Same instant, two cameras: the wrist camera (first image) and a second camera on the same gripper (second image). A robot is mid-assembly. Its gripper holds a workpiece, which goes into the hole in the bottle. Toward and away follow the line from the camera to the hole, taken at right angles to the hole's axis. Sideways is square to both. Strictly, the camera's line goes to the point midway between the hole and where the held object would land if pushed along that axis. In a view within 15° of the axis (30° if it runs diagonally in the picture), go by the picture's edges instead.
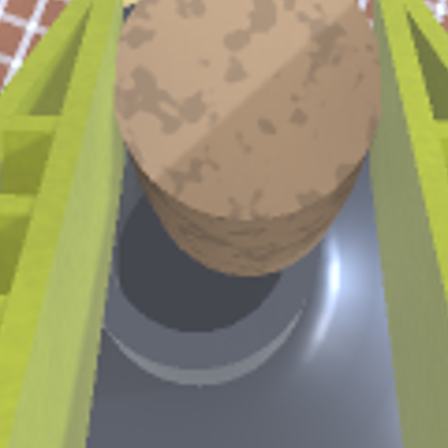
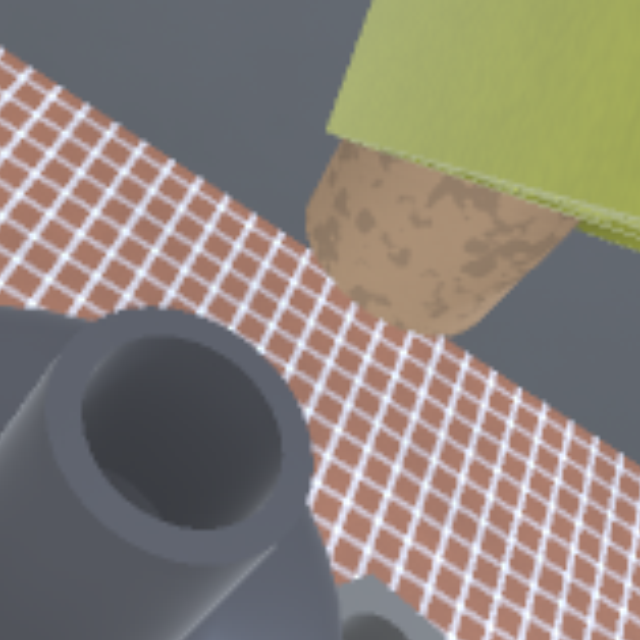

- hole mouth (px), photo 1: [197, 226]
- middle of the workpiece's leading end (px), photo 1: [246, 171]
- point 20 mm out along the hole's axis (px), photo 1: [194, 191]
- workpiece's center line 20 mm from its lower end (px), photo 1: [247, 89]
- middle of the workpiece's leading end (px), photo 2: [397, 254]
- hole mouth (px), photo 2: [185, 428]
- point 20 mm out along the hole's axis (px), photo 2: [292, 301]
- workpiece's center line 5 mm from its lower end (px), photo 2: [429, 212]
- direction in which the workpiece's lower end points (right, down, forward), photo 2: [-0.51, 0.71, 0.48]
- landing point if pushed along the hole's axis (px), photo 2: [232, 441]
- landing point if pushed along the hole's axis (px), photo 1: [242, 225]
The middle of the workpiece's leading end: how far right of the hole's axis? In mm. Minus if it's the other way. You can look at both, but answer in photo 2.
+3.9
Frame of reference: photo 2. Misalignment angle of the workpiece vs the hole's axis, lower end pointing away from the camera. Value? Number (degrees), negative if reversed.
-5
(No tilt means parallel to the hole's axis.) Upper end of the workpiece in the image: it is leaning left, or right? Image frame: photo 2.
left
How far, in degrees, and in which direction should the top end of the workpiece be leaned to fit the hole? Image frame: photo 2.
4° to the right
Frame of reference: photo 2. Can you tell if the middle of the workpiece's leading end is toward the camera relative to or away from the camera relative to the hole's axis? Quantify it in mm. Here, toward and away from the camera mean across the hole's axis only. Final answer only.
away, 2.5 mm
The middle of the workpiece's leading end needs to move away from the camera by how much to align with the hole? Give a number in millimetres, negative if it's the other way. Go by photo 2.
-2.5
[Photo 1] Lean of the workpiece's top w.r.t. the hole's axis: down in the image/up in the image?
up
